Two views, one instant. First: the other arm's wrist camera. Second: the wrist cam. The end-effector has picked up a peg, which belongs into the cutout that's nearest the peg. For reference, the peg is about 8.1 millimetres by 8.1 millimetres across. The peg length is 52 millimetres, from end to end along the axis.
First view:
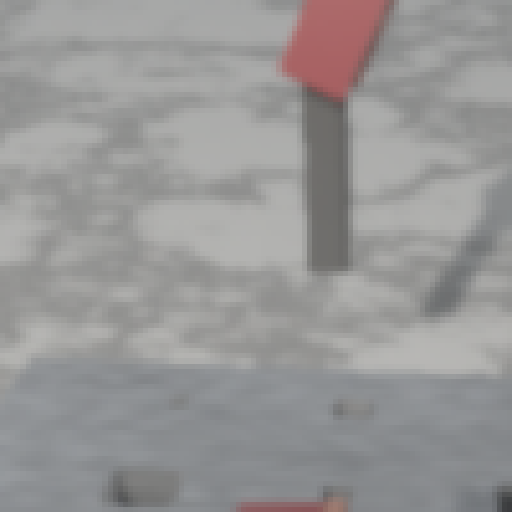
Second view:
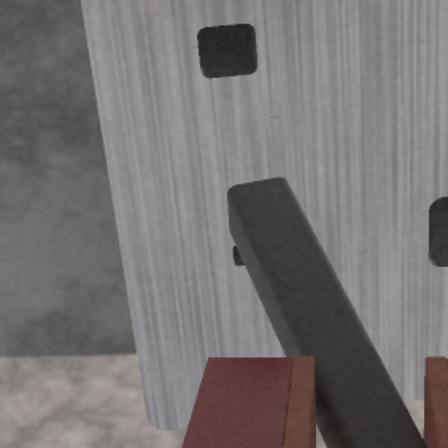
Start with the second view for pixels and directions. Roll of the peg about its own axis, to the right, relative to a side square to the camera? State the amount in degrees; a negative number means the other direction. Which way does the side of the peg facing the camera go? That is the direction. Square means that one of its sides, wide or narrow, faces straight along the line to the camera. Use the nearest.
19
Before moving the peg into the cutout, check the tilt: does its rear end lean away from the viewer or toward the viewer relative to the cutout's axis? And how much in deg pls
Away, 1°
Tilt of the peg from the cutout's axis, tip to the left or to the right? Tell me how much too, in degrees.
Left, 10°
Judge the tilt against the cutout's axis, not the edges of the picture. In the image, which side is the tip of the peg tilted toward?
Left
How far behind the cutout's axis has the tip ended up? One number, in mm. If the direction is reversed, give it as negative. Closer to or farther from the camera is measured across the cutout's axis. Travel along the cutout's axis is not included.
4.7
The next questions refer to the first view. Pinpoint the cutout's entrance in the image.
(352, 408)
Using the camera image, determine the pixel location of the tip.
(329, 263)
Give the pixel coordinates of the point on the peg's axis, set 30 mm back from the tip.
(326, 123)
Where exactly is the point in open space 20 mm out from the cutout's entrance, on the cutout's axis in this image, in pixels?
(353, 320)
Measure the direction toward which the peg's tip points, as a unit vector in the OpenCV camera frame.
[-0.03, 0.79, 0.61]
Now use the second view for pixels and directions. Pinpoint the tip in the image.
(258, 207)
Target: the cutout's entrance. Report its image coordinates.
(227, 51)
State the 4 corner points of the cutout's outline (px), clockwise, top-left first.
(196, 28), (254, 22), (258, 73), (201, 79)
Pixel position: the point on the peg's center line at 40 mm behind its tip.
(357, 411)
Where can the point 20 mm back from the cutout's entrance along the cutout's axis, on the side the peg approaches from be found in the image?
(240, 125)
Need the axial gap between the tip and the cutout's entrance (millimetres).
32.4 mm
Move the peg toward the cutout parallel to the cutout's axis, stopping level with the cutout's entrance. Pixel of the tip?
(235, 79)
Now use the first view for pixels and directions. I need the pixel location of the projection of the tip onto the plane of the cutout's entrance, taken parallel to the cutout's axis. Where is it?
(330, 409)
